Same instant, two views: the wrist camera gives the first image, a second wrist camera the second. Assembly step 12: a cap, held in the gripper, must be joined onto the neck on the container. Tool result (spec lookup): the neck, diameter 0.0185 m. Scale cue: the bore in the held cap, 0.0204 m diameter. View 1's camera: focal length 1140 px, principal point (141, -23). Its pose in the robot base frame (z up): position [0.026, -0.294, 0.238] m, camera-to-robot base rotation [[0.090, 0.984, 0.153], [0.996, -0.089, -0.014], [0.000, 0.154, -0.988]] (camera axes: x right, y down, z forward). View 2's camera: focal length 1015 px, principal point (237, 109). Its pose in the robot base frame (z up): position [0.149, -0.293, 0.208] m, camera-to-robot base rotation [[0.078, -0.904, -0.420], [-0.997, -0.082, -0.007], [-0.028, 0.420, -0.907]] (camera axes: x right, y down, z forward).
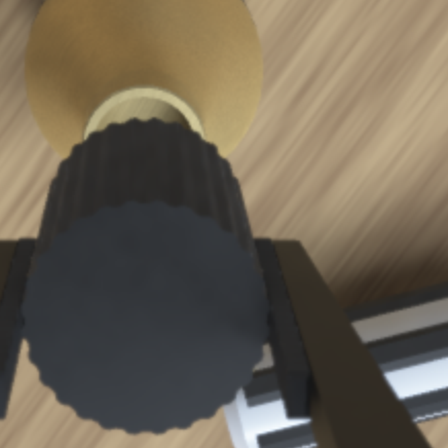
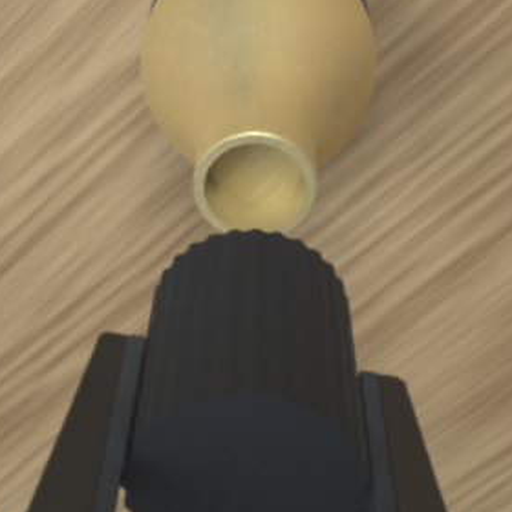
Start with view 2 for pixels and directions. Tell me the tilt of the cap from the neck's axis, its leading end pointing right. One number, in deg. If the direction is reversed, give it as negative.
0
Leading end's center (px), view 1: (144, 213)
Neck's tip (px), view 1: (144, 147)
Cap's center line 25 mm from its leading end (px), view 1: (145, 303)
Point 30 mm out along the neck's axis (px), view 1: (144, 222)
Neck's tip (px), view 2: (255, 189)
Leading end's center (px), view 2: (250, 312)
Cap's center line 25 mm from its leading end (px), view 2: (246, 463)
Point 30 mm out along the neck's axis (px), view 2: (251, 311)
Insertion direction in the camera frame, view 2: [0.03, -0.42, 0.91]
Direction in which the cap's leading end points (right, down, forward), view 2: [0.03, -0.42, 0.91]
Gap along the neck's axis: 29.2 mm
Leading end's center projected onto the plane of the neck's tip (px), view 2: (253, 194)
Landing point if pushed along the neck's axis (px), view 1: (144, 141)
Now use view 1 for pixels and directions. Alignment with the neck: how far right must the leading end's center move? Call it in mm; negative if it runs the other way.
0.0
